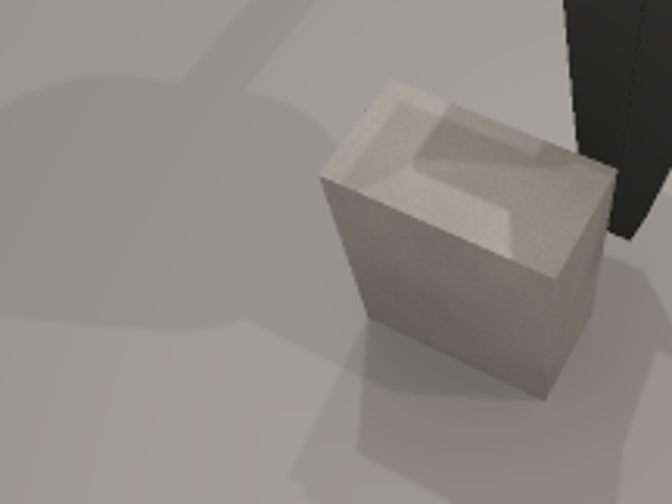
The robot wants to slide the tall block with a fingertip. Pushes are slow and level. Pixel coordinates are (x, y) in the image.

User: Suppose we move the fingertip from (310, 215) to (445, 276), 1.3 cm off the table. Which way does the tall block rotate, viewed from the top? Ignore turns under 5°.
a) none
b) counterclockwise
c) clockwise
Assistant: a
